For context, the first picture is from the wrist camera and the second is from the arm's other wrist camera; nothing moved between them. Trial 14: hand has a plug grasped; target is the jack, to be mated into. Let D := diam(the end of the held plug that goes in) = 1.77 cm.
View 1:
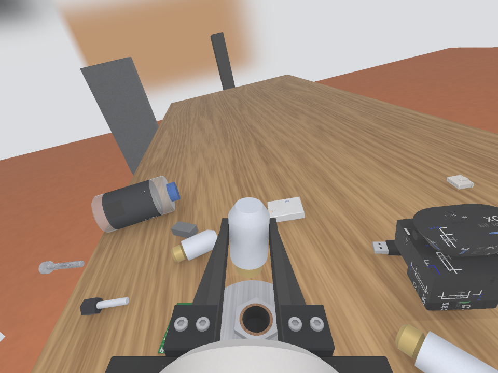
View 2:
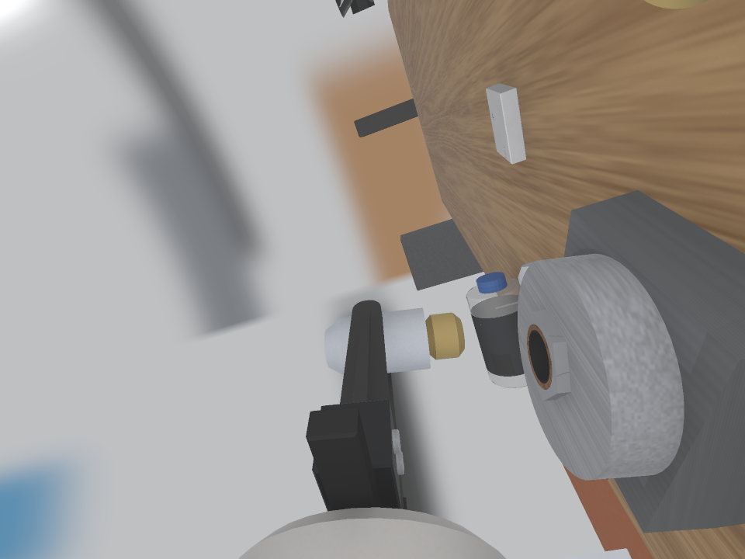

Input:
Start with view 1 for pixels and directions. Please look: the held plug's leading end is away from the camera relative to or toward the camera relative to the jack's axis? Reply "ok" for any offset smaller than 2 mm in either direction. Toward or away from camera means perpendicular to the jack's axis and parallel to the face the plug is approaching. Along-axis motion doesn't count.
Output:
Away
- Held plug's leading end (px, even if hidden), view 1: (249, 269)
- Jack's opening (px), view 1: (256, 318)
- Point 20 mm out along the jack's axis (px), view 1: (256, 299)
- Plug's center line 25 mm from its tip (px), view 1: (249, 242)
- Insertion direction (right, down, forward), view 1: [0.00, 0.86, 0.52]
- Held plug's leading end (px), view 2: (461, 334)
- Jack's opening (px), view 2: (538, 356)
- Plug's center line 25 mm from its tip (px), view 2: (398, 340)
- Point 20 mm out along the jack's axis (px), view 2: (478, 362)
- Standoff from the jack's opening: 22 mm
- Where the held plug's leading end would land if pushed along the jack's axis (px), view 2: (517, 328)
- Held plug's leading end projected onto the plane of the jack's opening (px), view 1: (249, 290)
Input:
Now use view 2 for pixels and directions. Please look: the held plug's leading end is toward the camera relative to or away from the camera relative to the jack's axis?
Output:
Away
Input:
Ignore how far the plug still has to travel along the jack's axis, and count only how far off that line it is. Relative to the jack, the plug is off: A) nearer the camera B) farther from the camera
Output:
B
